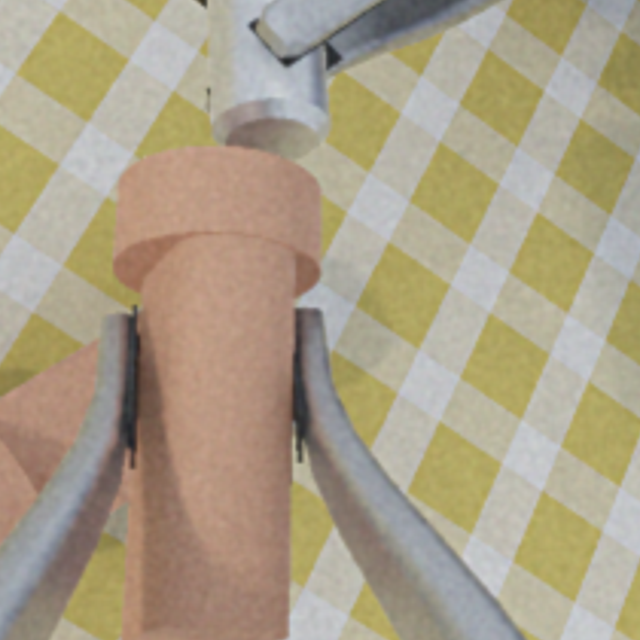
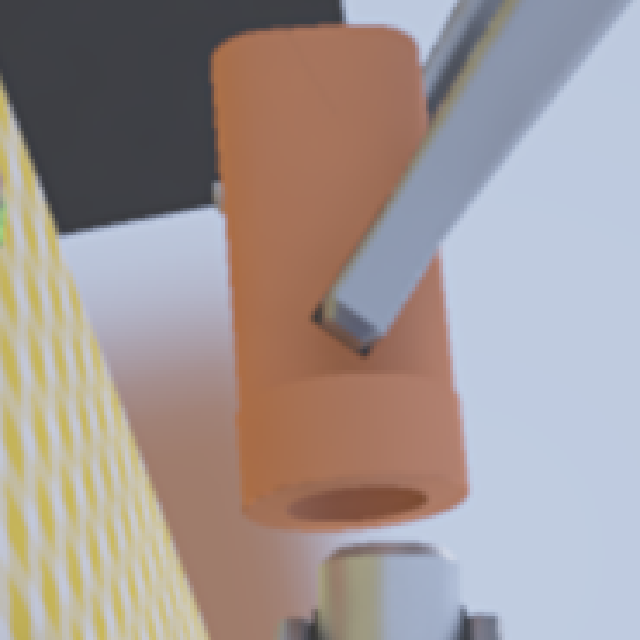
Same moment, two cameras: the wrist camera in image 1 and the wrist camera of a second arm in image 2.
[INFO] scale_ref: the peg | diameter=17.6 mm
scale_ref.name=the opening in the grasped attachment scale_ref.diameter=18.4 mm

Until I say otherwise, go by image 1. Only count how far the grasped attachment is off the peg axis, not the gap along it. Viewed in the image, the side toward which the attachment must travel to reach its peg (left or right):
Right
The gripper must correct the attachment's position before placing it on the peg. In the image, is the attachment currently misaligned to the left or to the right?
To the left
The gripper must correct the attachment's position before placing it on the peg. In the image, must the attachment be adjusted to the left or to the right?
To the right
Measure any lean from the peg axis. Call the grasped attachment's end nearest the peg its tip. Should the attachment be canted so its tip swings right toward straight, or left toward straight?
Left
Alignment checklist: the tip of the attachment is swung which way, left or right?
right
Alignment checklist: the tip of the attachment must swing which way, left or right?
left
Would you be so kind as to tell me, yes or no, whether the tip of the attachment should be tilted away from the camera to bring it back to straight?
Yes
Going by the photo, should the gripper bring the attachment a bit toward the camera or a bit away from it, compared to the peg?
A bit toward the camera, 1 mm.
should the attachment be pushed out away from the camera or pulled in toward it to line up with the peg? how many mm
pulled in toward the camera, 1 mm
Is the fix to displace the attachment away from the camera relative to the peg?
No
